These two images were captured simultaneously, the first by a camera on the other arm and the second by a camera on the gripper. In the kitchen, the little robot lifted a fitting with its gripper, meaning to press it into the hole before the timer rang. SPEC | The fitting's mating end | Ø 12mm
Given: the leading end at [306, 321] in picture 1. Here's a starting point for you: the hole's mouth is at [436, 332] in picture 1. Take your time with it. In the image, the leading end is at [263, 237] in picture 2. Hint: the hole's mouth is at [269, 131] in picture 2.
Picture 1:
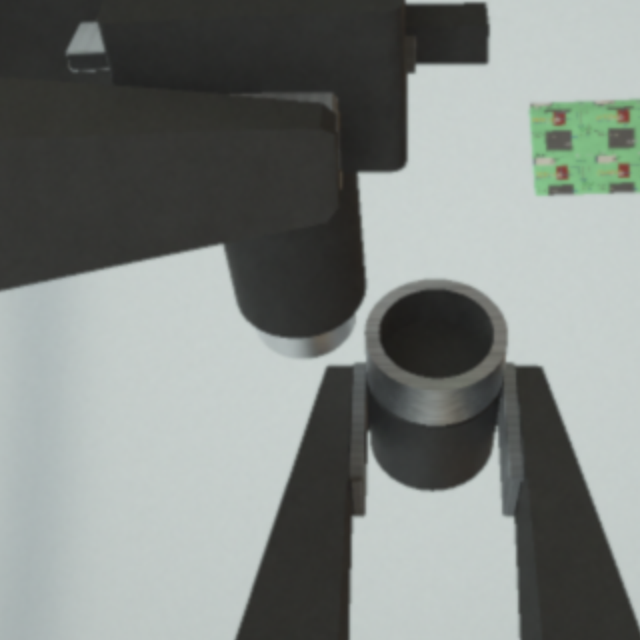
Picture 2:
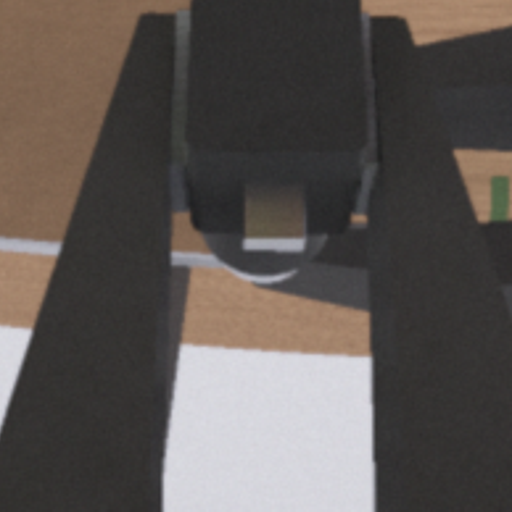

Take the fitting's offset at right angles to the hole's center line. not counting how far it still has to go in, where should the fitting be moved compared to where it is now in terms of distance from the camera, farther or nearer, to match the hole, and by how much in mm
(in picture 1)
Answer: nearer, 2 mm

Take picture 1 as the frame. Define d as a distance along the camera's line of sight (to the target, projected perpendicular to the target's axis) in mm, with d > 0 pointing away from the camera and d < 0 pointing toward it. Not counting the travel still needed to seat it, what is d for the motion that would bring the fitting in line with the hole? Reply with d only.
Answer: -2

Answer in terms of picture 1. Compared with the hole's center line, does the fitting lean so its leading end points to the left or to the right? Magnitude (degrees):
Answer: right, 1°

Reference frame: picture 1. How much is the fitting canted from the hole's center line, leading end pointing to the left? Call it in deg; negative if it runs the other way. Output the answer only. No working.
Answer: -1

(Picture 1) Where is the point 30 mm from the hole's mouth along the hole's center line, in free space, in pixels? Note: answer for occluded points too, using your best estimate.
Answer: [444, 132]

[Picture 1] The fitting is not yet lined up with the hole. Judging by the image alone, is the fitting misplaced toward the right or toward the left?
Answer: Toward the left

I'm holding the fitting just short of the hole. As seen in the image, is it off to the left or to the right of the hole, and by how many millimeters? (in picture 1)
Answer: To the left, 15 mm

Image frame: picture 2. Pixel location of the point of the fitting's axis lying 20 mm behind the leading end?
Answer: [267, 162]

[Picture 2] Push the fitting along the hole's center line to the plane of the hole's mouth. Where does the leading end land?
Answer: [262, 241]

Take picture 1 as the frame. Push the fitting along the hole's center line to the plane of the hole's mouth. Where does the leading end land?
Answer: [306, 326]

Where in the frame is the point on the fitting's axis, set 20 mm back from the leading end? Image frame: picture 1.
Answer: [286, 196]

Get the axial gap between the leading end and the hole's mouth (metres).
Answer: 0.001 m

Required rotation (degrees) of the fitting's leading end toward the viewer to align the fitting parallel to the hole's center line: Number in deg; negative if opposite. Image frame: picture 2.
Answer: +1

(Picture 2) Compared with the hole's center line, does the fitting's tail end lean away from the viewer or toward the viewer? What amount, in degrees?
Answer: toward, 1°
